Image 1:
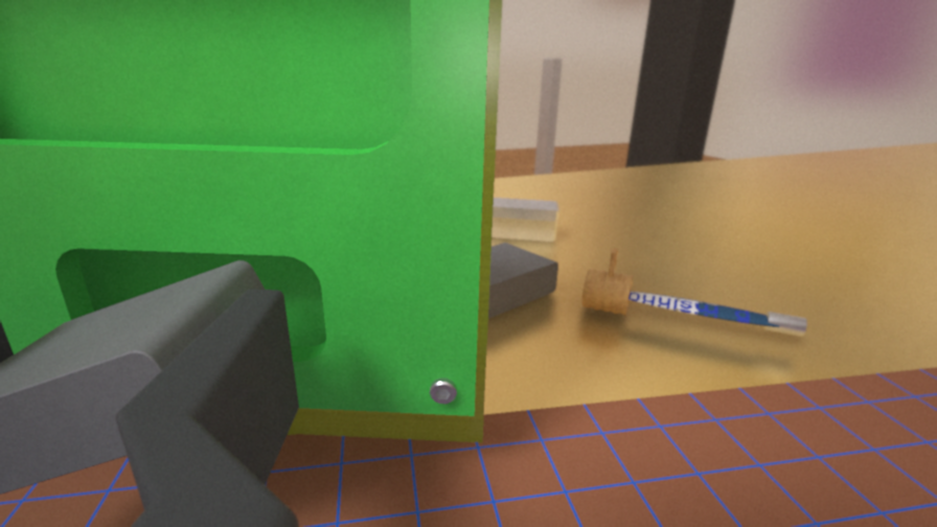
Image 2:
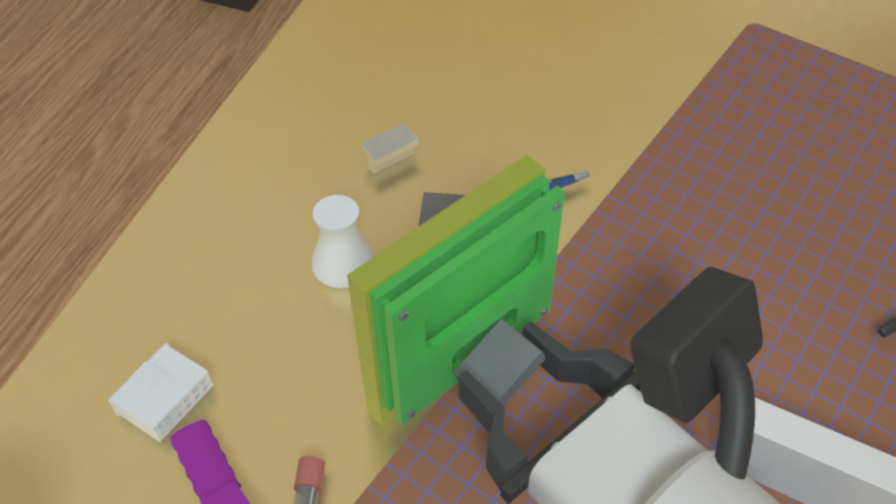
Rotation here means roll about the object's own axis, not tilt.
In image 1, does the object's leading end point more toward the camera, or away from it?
away
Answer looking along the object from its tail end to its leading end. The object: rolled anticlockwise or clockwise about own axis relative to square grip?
anticlockwise
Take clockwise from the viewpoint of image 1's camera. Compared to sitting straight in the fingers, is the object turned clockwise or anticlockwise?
anticlockwise
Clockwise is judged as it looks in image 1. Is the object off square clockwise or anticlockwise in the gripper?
anticlockwise
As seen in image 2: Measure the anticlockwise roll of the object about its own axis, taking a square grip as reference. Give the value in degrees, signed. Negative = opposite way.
21
